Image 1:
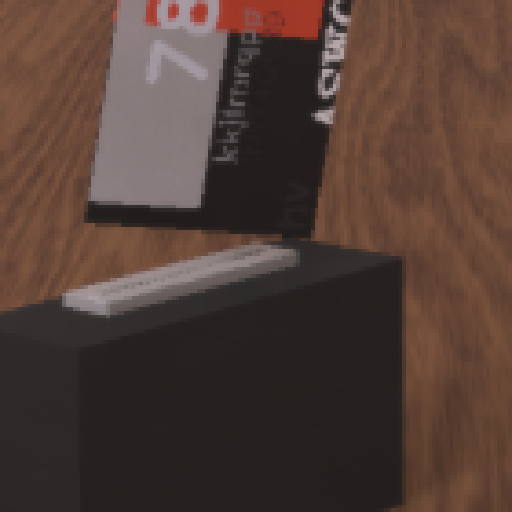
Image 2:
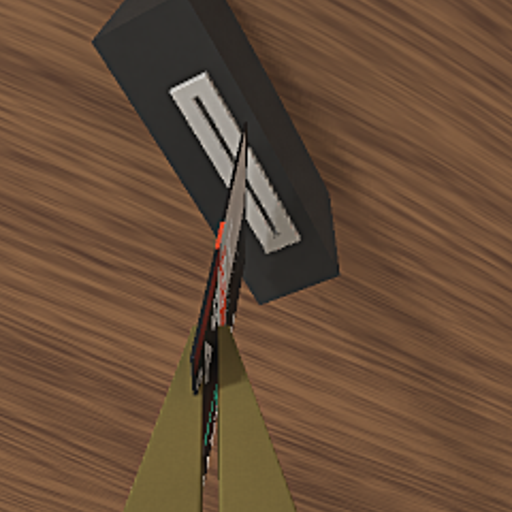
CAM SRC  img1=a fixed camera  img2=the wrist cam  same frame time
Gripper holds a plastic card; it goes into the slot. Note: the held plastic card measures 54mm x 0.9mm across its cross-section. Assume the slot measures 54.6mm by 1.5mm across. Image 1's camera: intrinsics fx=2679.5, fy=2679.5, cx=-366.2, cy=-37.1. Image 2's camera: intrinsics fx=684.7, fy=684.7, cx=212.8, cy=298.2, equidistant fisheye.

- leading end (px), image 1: [198, 230]
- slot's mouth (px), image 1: [184, 270]
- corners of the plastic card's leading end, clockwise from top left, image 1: [89, 222], [304, 237], [306, 238], [90, 224]
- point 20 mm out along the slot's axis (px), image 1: [183, 181]
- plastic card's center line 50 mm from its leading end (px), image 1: [234, 10]
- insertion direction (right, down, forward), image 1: [0.03, 0.99, 0.12]
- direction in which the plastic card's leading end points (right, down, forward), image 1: [-0.12, 0.98, 0.17]
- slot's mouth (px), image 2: [238, 170]
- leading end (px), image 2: [245, 195]
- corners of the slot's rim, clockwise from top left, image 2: [195, 101], [199, 99], [277, 233], [273, 234]
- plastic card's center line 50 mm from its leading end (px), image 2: [221, 315]
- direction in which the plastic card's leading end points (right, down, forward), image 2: [0.15, -0.72, 0.68]
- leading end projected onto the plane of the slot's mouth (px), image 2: [246, 182]
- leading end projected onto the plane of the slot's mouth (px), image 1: [198, 266]
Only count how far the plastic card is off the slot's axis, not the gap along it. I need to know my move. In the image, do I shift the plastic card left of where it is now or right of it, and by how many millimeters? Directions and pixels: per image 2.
Left of it, 2.6 mm
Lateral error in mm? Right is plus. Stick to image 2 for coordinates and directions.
2.6 mm
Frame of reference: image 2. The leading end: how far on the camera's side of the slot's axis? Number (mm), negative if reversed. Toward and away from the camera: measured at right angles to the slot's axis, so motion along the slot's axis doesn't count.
-4.3
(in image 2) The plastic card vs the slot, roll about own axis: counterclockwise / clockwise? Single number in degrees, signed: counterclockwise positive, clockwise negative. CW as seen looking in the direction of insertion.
-28
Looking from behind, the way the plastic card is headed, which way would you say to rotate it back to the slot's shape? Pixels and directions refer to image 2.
Counterclockwise.
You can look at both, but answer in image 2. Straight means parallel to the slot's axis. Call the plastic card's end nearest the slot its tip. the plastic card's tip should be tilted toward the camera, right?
no
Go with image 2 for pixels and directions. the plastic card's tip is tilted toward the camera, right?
yes
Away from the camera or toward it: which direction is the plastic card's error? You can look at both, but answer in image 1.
Away from the camera.
